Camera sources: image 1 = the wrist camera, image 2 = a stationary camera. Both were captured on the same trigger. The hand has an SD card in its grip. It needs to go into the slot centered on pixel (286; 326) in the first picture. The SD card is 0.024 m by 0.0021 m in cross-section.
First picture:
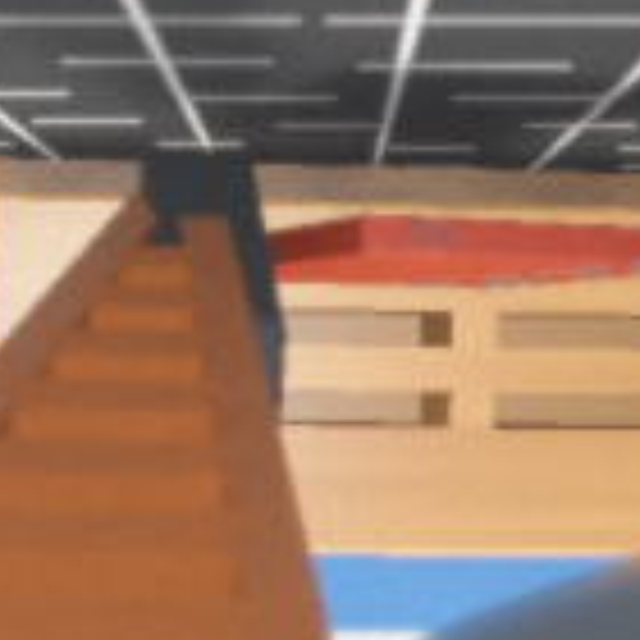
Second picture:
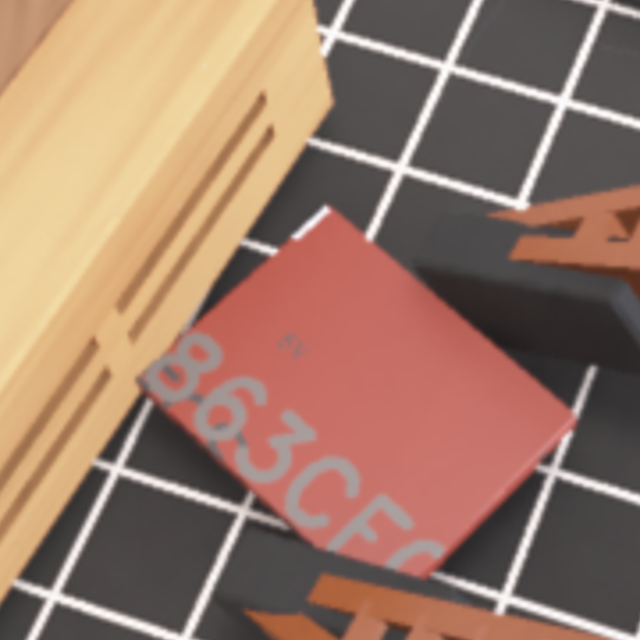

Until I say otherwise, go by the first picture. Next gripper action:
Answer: Swing the SD card's rear end 16° to the left, pivoting on its leading end. Shift the SD card 2.8 mm to the left and 4.0 mm toward the bottom of the picture. Then slide it straight in.
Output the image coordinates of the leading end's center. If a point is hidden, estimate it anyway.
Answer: (333, 269)
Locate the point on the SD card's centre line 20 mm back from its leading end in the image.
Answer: (463, 253)
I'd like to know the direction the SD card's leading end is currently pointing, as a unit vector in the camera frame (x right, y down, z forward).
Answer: [-0.35, -0.02, 0.94]
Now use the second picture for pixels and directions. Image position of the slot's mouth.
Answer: (203, 231)
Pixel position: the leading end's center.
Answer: (234, 294)
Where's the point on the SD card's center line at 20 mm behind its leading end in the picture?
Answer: (387, 429)
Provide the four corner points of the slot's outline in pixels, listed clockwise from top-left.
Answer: (271, 121), (275, 135), (132, 347), (126, 334)
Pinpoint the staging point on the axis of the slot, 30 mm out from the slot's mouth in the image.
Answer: (492, 363)
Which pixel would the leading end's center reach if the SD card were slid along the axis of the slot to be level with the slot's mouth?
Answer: (194, 275)
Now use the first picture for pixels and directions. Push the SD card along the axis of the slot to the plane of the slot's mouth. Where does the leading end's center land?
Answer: (325, 272)
